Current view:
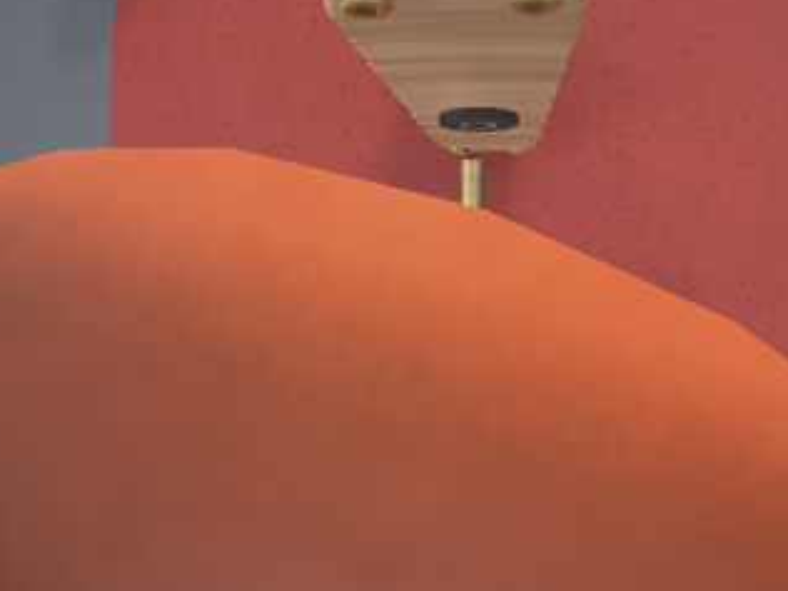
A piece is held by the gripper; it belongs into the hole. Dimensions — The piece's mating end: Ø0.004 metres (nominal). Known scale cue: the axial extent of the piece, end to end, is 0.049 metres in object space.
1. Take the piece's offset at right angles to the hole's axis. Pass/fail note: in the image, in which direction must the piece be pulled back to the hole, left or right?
Right
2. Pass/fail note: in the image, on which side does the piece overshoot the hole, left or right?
Left
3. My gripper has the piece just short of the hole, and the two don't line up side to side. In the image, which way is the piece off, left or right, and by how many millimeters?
Left, 1 mm
